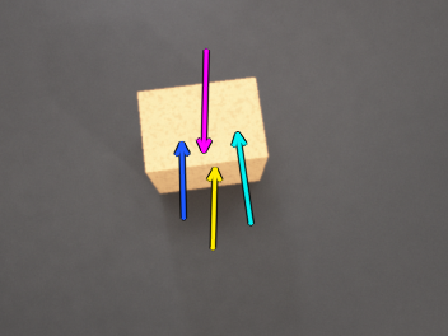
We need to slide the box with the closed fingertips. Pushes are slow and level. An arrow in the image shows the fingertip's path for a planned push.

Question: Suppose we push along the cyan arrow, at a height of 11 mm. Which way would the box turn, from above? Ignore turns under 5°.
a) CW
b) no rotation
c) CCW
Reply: c
